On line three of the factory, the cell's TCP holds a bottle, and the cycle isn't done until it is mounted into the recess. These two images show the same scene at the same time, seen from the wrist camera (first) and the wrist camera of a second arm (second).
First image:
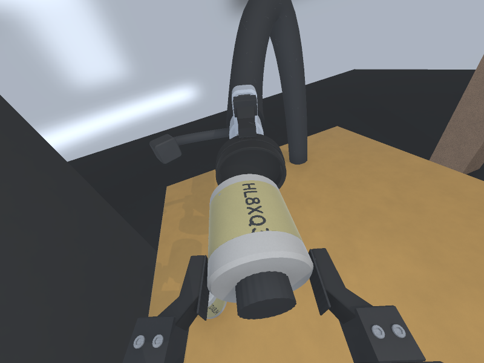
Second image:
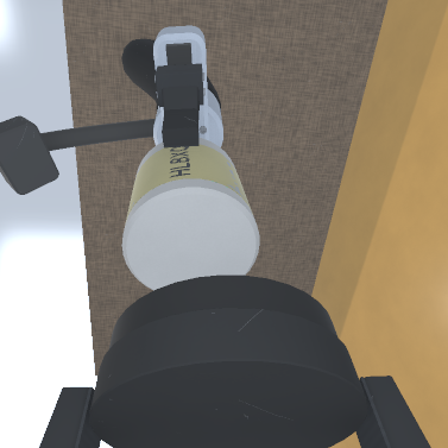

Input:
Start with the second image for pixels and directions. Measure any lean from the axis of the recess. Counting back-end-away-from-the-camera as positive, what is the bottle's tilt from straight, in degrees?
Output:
6.3 degrees
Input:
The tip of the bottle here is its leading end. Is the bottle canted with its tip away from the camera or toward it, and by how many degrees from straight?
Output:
Tip toward the camera, 6.3°
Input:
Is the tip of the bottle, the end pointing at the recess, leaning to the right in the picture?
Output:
Yes
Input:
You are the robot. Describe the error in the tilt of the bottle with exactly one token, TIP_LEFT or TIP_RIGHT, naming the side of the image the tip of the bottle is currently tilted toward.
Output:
TIP_RIGHT
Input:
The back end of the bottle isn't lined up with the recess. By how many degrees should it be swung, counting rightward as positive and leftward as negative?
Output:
+3.4°
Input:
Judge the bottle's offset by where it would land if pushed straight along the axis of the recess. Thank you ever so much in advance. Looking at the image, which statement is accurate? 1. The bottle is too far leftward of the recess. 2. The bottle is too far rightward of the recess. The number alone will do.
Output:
1
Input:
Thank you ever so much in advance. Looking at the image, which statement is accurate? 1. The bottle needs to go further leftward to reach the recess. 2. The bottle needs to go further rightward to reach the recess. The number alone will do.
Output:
2
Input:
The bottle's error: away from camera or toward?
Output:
Toward the camera.
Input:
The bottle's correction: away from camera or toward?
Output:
Away from the camera.
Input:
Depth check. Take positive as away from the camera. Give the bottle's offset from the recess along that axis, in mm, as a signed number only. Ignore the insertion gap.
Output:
-7.1
